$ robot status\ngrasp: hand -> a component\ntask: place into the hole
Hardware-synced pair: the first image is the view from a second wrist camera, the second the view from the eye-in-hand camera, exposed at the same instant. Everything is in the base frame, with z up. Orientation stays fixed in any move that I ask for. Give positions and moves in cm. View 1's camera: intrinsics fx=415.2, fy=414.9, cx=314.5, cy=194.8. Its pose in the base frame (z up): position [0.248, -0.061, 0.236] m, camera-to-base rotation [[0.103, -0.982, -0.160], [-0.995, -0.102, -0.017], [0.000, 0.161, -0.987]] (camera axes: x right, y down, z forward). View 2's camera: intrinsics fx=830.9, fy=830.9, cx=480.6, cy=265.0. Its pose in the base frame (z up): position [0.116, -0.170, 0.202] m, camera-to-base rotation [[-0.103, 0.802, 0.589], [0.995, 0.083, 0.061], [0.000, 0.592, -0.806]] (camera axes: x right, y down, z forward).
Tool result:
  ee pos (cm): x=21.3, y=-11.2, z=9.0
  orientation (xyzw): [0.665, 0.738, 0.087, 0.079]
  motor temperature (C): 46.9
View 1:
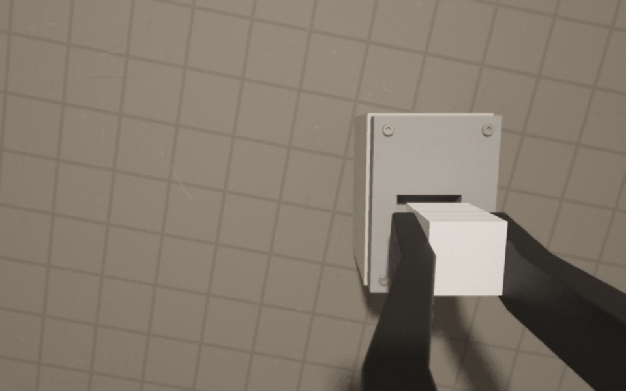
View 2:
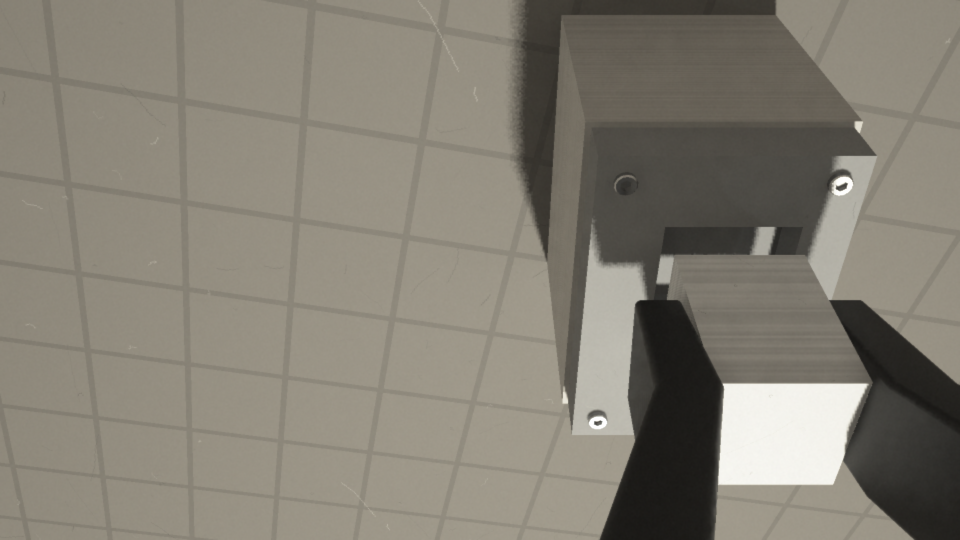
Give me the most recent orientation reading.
[0.665, 0.738, 0.087, 0.079]

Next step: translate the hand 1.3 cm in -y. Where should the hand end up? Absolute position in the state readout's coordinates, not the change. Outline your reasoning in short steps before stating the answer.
Now at x=21.3, y=-11.2, z=9.0
Move by x=0.0, y=-1.3, z=0.0
x: 21.3 + 0.0 = 21.3
y: -11.2 - 1.3 = -12.5
z: 9.0 + 0.0 = 9.0
=> x=21.3, y=-12.5, z=9.0
